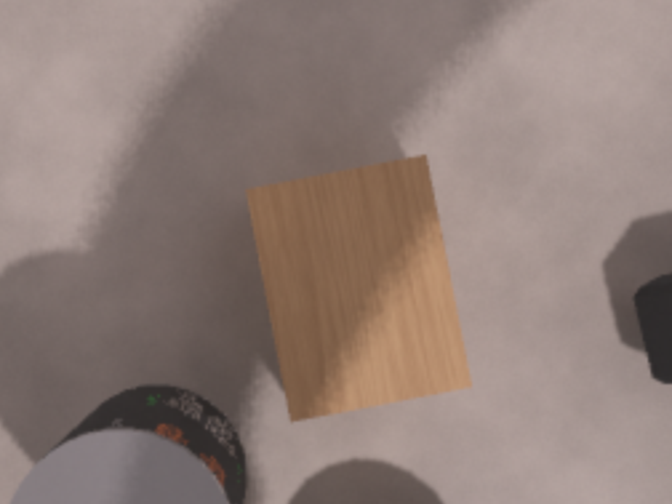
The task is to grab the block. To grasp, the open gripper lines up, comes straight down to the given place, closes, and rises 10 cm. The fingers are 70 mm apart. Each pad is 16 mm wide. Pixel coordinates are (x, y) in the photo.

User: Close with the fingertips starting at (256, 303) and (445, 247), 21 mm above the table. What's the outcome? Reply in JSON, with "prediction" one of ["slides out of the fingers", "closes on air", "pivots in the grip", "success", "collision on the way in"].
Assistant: {"prediction": "success"}
